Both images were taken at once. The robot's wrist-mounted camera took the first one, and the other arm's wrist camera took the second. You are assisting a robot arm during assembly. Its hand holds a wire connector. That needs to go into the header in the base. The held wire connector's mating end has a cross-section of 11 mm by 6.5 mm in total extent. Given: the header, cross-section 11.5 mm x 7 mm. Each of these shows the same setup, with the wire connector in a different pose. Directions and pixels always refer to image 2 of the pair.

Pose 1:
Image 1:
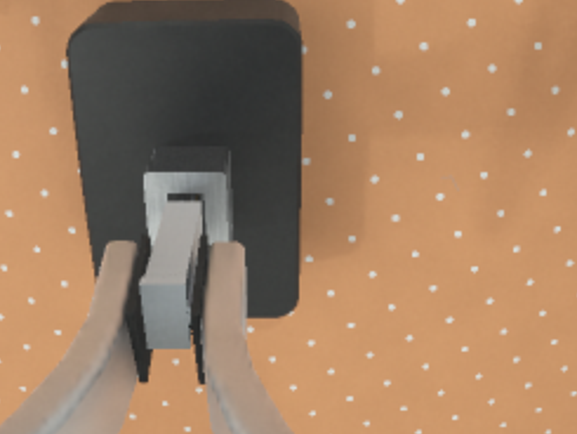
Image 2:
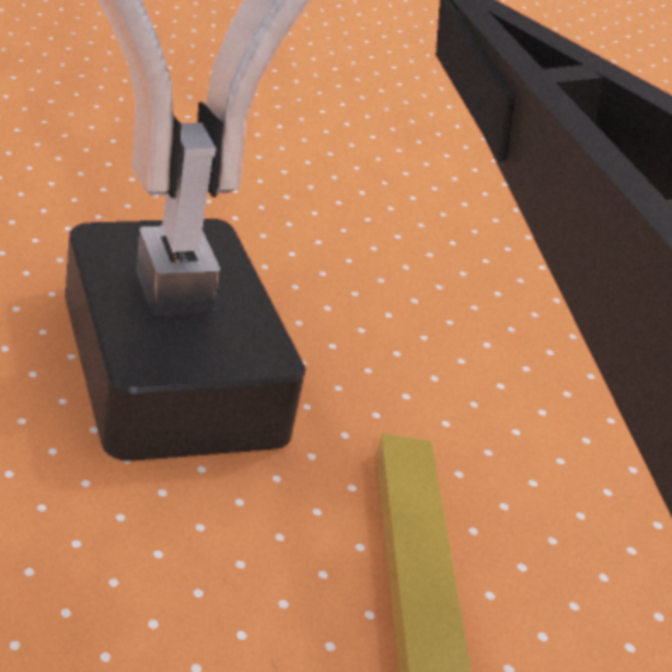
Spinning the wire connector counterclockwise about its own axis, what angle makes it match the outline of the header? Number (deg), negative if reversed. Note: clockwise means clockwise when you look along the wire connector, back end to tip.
0
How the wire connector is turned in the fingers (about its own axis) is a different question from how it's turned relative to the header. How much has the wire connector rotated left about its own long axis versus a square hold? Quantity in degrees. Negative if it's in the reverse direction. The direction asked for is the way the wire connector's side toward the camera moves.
0
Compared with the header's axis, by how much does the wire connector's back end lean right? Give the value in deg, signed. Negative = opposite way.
0
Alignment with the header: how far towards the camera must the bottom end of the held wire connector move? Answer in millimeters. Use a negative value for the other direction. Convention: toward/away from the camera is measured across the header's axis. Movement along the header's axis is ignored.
0.0
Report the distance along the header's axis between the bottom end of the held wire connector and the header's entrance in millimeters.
2.7 mm

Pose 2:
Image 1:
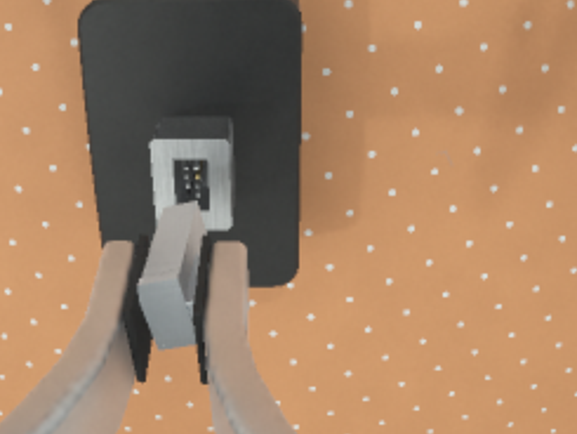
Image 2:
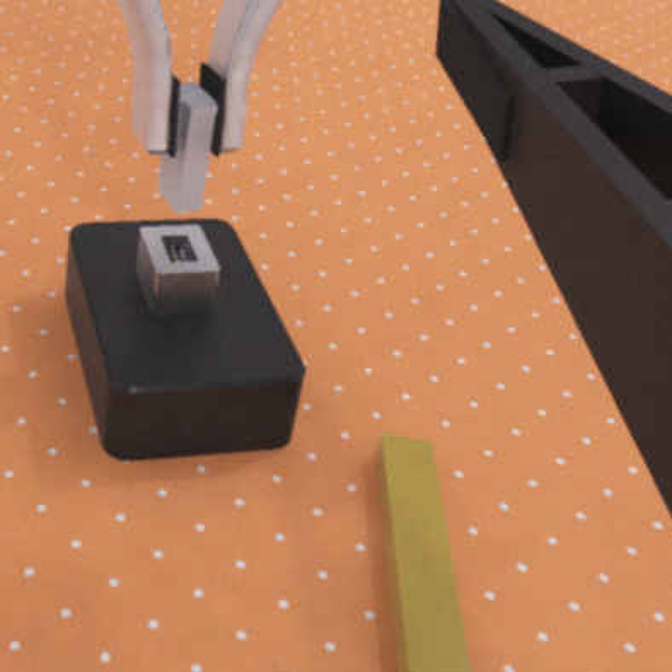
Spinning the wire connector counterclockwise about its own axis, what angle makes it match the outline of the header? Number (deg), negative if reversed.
-13
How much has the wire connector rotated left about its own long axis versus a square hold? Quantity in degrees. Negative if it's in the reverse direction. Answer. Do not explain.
-13
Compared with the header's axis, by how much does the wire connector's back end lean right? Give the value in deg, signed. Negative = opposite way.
1
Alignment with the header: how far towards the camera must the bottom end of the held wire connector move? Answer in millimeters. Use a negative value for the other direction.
3.2
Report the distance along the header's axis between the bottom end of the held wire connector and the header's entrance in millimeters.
11.5 mm

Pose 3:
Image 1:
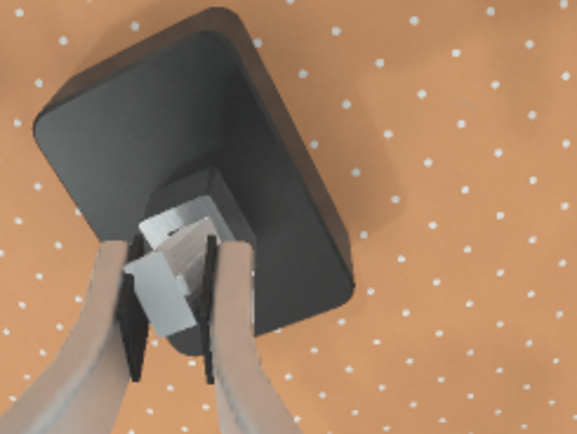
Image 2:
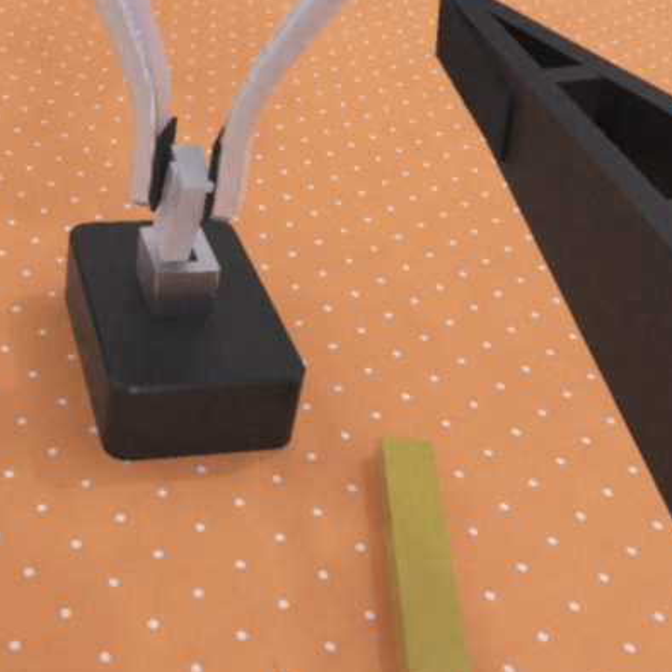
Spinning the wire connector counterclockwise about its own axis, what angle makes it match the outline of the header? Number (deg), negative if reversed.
-1
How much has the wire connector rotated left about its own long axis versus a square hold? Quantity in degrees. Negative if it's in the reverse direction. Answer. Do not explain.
-25
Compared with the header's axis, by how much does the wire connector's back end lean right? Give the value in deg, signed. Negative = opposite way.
6
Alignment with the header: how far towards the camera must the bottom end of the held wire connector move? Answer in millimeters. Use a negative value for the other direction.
-1.3
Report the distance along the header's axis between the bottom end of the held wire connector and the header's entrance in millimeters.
1.8 mm

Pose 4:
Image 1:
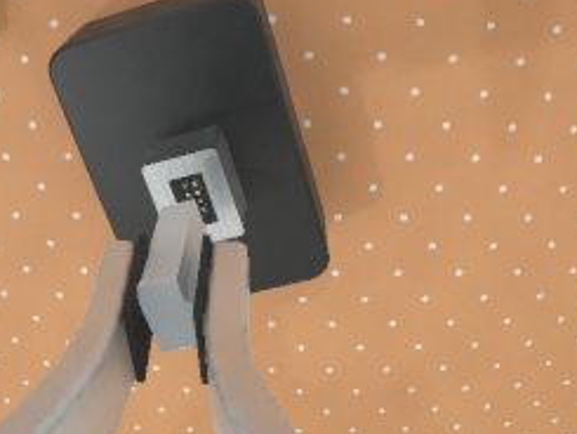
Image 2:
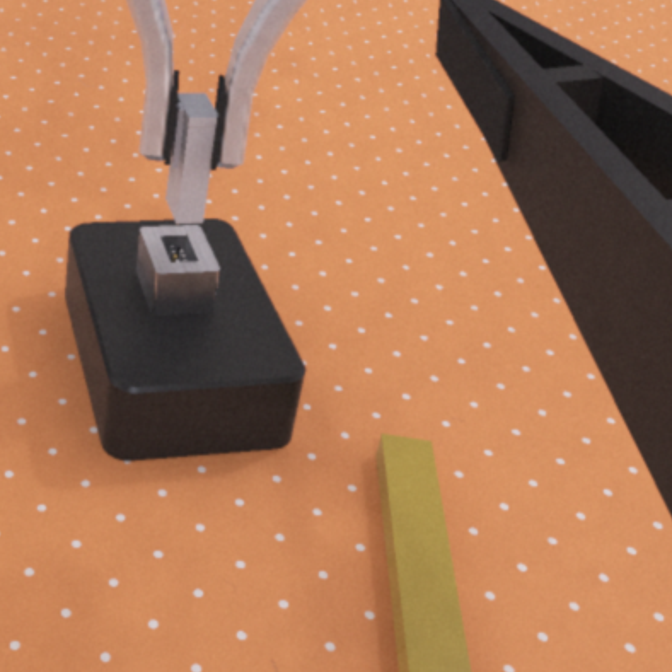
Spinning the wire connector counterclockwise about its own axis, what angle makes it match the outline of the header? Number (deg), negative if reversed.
0
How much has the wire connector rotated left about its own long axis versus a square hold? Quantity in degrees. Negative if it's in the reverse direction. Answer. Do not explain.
-16
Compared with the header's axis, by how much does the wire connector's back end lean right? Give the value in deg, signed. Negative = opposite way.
0
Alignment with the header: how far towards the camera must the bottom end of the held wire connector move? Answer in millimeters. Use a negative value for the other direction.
0.0
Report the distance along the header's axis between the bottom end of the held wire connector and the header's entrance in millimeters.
10.5 mm

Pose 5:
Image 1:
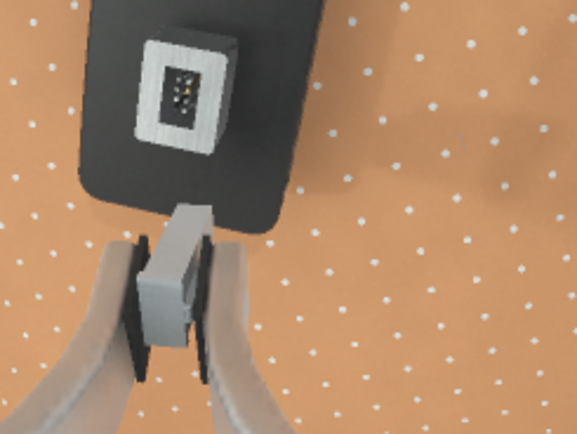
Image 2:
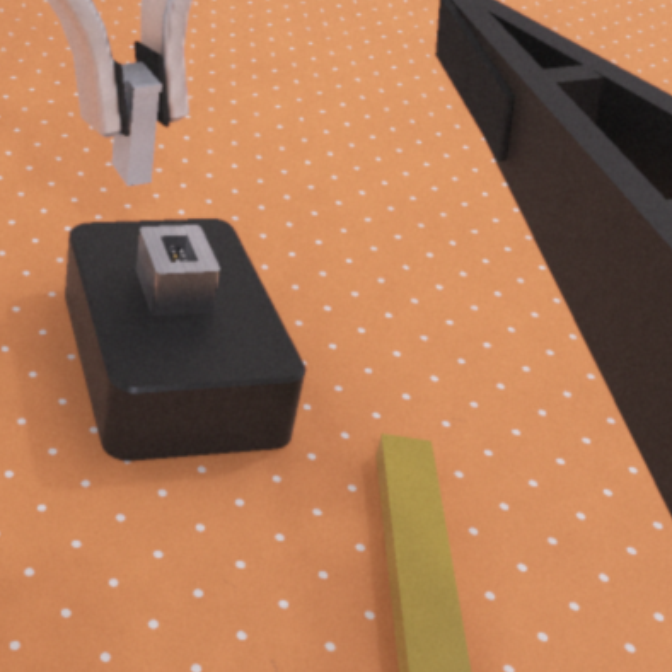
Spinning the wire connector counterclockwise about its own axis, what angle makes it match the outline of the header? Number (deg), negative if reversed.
-10
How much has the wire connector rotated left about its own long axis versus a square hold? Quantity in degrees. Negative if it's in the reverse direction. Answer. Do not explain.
0
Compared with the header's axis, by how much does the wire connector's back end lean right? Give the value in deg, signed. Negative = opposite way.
-1
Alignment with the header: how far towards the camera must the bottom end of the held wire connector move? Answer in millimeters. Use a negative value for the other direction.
18.9
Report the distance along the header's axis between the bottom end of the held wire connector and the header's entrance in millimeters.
8.4 mm
